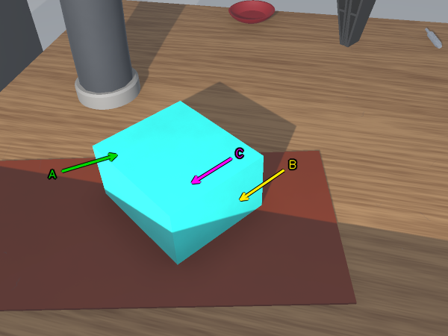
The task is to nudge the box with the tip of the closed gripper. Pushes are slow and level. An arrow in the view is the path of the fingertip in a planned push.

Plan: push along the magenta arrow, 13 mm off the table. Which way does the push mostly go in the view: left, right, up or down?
left

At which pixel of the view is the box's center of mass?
[179, 176]

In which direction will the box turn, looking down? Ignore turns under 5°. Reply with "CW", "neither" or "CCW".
neither
